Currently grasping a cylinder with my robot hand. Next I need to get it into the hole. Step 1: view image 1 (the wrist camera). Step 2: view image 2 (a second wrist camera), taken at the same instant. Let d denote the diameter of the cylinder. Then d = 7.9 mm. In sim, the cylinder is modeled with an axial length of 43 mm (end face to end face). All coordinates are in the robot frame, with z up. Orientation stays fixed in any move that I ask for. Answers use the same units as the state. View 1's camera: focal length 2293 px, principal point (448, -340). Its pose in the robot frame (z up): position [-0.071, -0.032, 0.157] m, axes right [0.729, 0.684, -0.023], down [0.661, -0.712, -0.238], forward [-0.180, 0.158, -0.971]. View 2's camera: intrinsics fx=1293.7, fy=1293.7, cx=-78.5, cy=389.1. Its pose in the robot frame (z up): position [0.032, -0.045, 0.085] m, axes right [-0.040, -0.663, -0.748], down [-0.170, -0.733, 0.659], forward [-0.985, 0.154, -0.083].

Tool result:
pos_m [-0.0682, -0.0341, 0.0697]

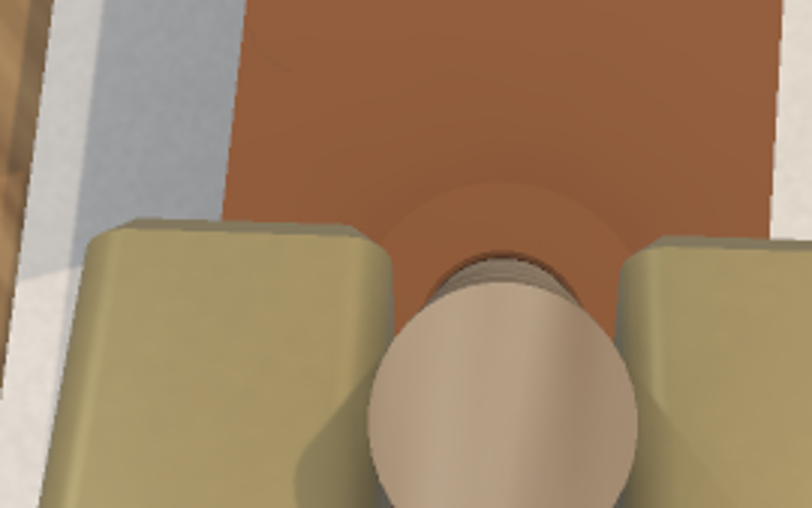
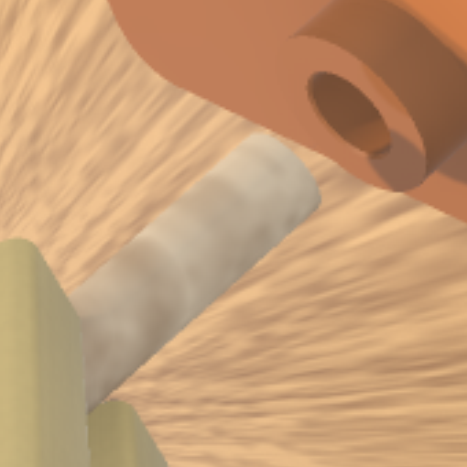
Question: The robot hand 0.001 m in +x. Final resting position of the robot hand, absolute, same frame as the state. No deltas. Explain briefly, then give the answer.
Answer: Now at [-0.0682, -0.0341, 0.0697]
Move by [0.0010, 0.0000, 0.0000]
x: -0.0682 + 0.0010 = -0.0672
y: -0.0341 + 0.0000 = -0.0341
z: 0.0697 + 0.0000 = 0.0697
=> [-0.0672, -0.0341, 0.0697]
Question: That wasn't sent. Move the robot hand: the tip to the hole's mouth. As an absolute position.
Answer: [-0.0681, -0.0342, 0.0628]
